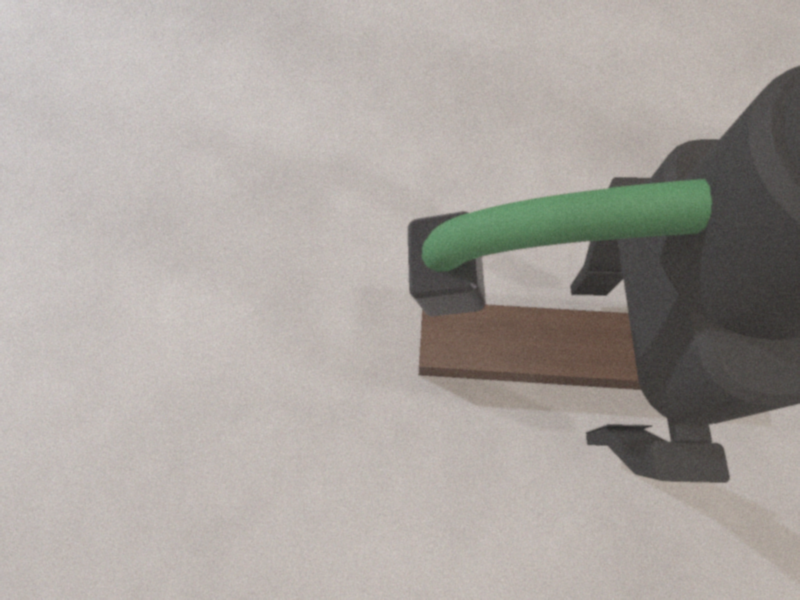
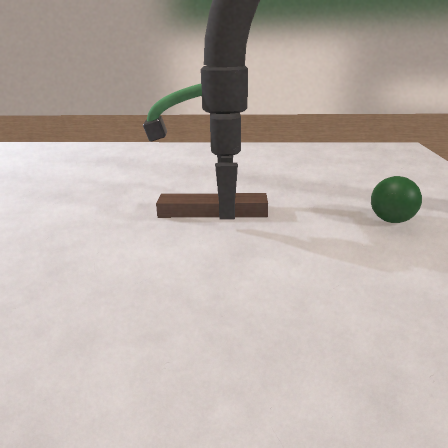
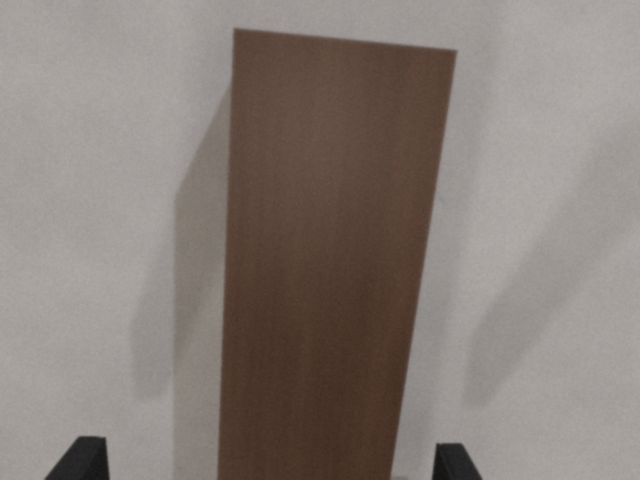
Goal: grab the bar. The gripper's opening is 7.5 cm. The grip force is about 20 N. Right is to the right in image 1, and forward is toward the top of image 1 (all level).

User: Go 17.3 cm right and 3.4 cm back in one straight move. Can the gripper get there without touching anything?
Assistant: Yes.
